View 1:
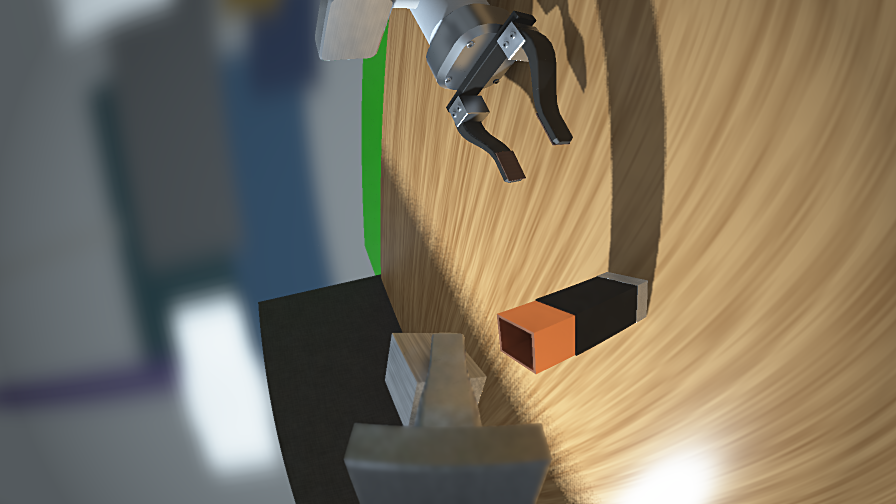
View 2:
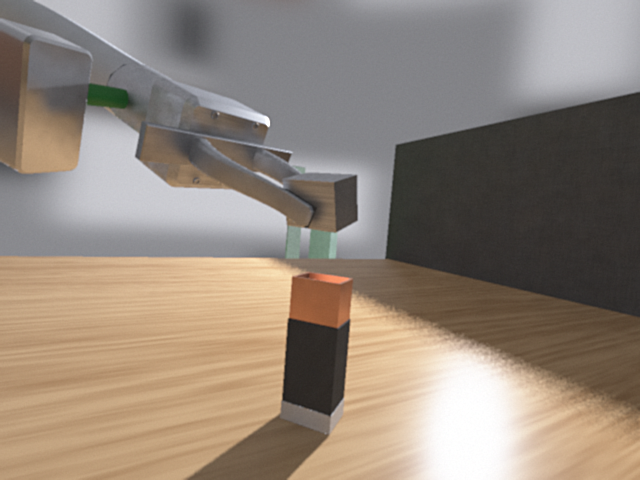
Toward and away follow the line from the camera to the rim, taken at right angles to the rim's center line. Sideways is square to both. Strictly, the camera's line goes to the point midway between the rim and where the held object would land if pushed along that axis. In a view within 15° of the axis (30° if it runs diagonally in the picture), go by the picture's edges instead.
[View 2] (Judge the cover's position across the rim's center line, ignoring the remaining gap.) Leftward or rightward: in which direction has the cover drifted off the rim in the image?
Leftward

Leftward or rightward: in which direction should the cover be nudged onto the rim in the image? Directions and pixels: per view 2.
Rightward

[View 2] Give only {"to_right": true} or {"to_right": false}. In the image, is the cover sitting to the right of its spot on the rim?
{"to_right": false}

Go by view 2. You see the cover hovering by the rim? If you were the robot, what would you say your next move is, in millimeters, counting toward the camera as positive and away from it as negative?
+5.0 mm

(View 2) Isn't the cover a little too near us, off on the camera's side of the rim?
No

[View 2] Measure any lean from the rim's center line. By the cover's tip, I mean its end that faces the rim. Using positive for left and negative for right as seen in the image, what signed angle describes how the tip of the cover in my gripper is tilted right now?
-7°

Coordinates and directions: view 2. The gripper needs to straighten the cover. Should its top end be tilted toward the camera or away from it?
away

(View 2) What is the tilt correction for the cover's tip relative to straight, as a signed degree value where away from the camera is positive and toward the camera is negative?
-15°

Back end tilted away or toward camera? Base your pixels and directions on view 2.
toward
